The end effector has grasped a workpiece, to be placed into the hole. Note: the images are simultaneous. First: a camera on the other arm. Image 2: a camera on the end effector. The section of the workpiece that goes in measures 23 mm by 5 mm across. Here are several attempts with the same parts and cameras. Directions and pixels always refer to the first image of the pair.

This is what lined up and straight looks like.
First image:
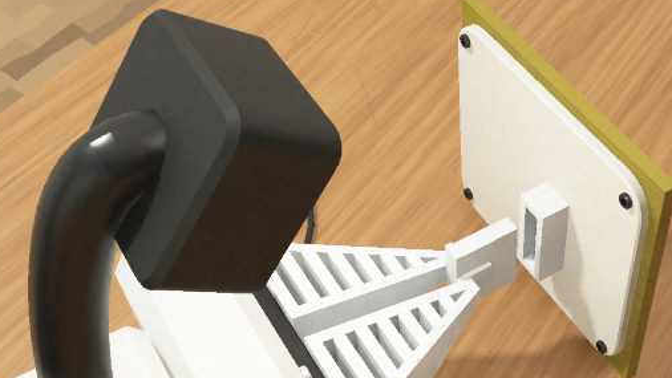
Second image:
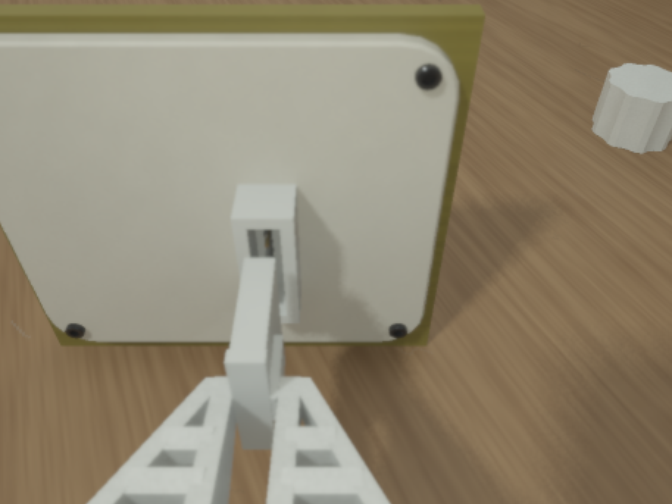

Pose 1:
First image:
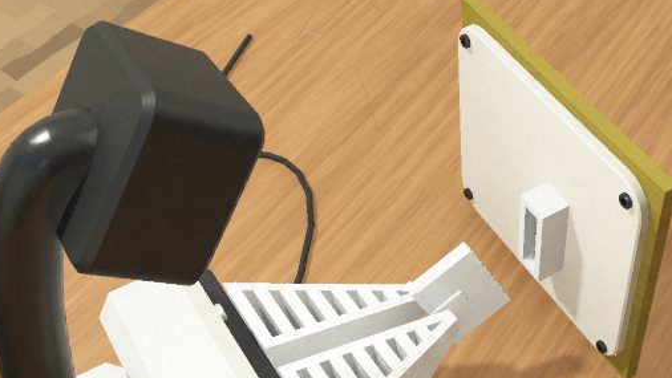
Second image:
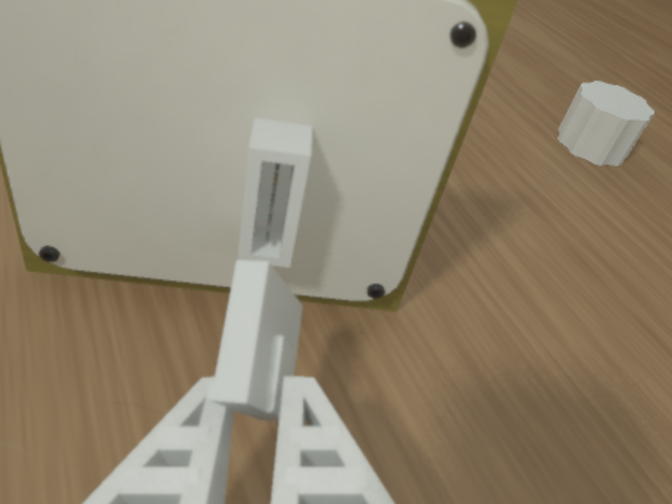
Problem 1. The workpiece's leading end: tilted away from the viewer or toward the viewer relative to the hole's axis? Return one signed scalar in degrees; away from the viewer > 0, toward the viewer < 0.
-21.0
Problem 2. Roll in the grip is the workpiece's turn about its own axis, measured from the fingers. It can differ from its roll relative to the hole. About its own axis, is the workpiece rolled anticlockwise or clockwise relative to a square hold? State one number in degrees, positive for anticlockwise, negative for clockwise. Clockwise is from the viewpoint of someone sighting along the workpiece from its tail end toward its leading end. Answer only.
10.1
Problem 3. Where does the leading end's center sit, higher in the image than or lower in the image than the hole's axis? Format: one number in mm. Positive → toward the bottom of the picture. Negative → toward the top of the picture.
2.4
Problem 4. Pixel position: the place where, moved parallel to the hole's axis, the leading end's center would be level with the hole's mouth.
[533, 247]

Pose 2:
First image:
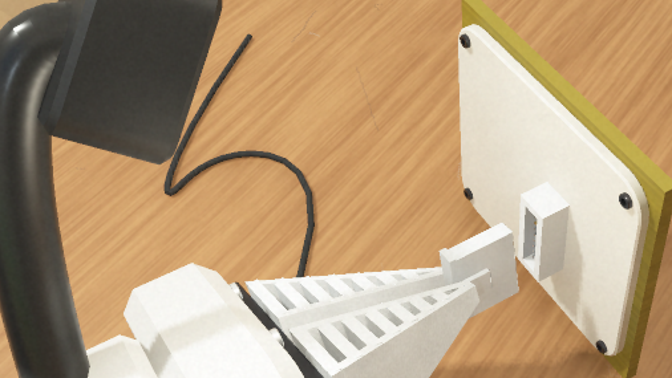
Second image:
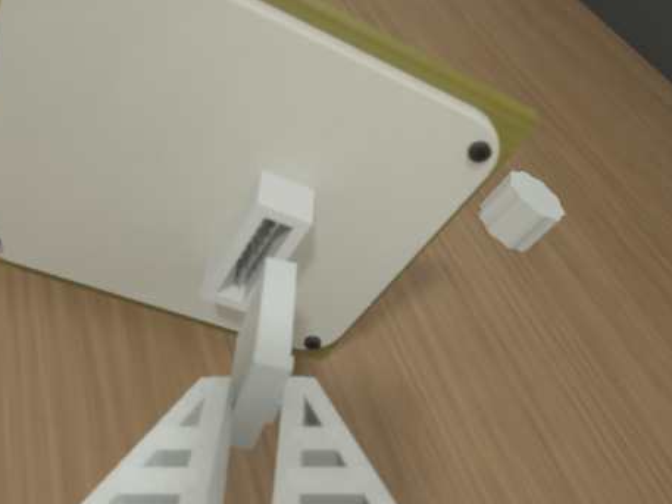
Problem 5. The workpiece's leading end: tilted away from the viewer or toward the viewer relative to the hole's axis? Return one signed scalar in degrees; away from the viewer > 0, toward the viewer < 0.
0.0
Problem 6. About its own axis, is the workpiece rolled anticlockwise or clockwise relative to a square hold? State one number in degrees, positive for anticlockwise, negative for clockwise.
-18.1
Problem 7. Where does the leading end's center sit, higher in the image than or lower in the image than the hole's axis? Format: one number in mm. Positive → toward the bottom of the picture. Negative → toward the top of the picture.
2.1
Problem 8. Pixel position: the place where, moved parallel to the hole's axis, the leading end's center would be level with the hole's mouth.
[535, 244]

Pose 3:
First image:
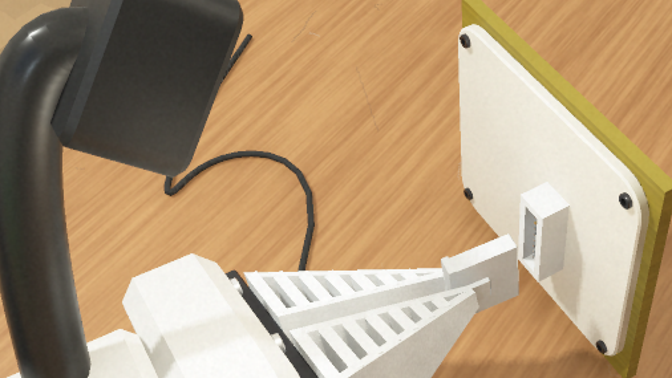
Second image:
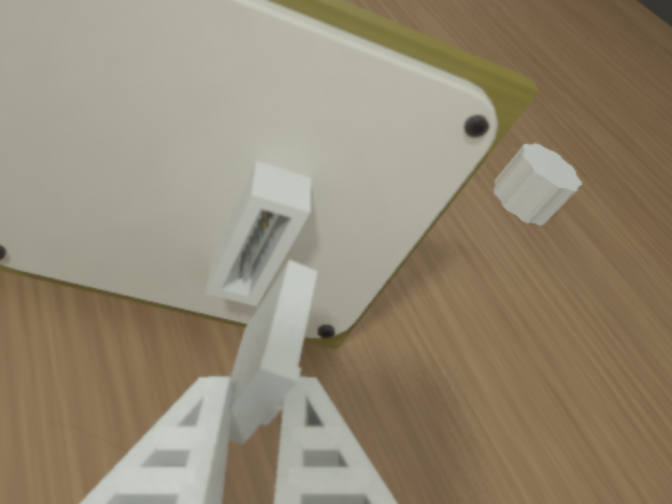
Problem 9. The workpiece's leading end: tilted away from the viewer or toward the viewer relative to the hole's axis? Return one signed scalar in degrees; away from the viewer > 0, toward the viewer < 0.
-7.6
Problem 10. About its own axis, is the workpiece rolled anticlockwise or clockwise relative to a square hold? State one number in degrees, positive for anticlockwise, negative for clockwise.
-24.2
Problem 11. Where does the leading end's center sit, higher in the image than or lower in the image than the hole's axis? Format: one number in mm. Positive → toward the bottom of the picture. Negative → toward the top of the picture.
4.3
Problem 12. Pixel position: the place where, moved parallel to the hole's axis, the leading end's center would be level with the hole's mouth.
[540, 251]

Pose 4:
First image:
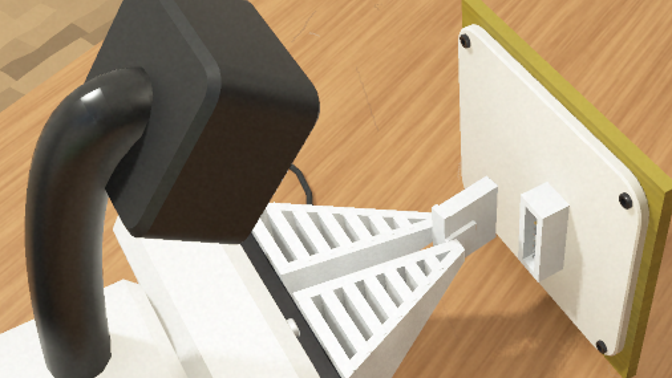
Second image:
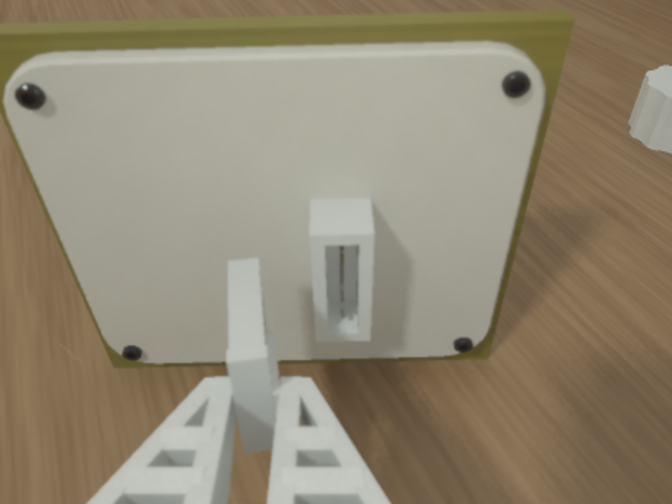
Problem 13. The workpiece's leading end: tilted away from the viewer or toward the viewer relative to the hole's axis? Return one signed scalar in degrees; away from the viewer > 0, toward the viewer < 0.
5.0
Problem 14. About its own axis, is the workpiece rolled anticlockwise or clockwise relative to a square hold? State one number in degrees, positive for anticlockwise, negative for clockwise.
0.1
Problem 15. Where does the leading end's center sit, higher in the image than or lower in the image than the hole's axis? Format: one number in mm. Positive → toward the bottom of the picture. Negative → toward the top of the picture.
-13.4
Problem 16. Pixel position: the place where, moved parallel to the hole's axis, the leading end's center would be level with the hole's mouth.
[497, 204]

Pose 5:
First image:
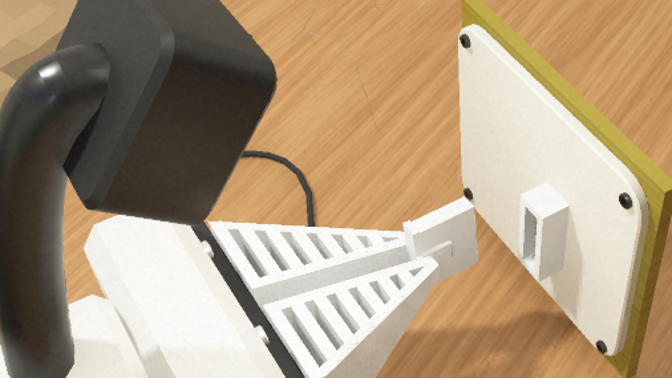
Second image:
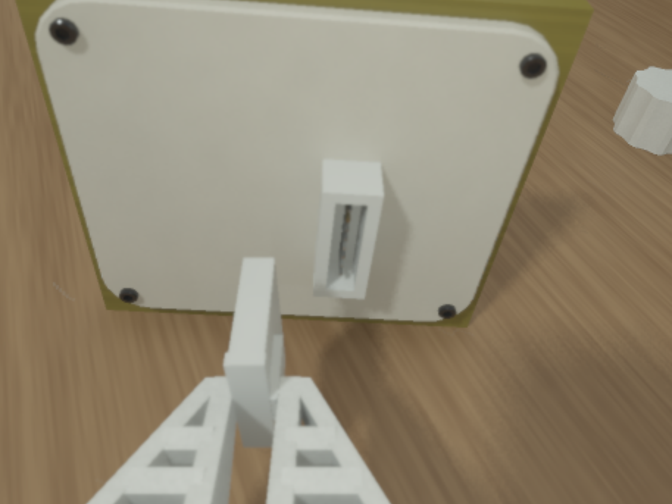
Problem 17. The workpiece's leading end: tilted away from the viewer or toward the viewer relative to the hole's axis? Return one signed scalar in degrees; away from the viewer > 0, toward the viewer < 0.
0.0
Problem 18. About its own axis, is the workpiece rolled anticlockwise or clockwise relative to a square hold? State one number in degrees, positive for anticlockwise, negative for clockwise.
0.4
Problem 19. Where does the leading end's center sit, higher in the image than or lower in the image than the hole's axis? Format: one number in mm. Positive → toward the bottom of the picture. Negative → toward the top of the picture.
-10.1
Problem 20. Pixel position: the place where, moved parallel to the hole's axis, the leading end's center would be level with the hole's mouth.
[502, 214]
